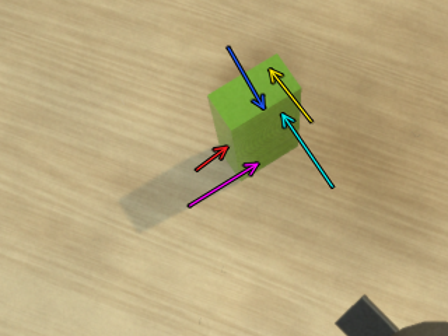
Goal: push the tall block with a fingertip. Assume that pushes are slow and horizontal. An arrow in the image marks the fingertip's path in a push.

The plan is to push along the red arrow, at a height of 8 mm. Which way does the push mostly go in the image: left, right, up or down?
right

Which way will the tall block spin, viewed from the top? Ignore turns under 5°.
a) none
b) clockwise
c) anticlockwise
b
